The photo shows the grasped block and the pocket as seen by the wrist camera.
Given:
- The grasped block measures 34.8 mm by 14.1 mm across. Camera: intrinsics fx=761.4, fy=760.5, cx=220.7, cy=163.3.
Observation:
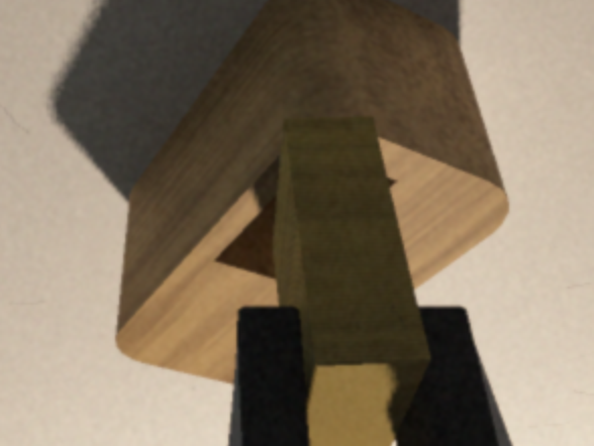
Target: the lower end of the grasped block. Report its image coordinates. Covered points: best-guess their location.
(317, 186)

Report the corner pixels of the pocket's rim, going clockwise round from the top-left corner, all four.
(318, 150), (397, 181), (283, 282), (212, 260)

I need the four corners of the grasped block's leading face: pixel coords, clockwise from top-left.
(283, 117), (372, 114), (345, 242), (272, 244)

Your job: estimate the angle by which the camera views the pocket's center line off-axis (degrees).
54 degrees

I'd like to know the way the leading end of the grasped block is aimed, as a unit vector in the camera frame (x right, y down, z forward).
[-0.04, -0.76, 0.65]

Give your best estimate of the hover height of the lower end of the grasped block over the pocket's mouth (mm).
0.4 mm

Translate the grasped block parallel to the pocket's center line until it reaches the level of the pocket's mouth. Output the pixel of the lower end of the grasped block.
(317, 184)

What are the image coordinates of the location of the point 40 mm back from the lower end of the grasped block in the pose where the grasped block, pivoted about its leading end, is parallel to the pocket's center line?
(341, 406)

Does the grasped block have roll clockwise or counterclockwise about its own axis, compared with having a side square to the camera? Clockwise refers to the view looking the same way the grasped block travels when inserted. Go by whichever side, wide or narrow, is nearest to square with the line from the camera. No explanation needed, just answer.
clockwise

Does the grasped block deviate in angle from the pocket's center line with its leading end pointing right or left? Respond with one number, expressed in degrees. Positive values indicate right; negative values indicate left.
-2

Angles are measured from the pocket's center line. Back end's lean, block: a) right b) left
a

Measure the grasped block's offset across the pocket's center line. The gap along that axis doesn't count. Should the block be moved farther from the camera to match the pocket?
Yes

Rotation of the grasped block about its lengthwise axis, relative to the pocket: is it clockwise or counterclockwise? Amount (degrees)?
counterclockwise, 28 degrees

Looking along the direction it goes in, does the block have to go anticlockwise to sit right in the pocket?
No
